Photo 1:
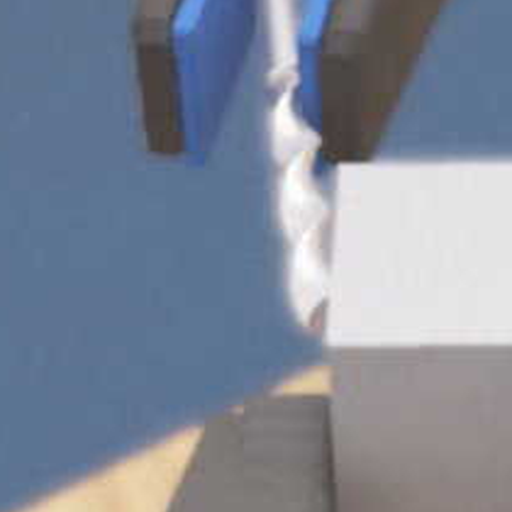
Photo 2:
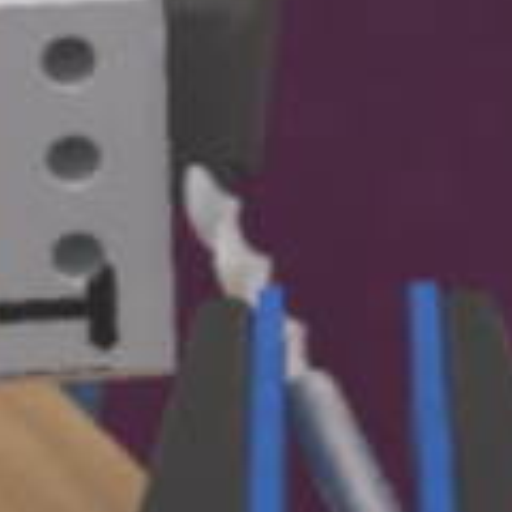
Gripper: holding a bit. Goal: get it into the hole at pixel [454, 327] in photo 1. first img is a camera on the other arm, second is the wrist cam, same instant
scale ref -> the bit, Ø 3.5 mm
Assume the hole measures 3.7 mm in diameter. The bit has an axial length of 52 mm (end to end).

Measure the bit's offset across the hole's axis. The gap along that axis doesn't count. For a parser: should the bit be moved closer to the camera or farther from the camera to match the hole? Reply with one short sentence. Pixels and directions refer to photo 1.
It should be moved closer to the camera.
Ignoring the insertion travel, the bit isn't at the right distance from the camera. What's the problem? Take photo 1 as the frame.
It's too far from the camera.
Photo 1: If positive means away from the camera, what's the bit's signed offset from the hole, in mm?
+2 mm
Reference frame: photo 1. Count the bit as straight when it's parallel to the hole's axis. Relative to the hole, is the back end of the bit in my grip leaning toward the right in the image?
No
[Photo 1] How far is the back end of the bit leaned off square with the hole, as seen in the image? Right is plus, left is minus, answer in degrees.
-8°
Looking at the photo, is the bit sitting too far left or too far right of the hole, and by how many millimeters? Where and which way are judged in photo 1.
Too far left, 9 mm
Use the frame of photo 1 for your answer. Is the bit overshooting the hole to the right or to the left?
left
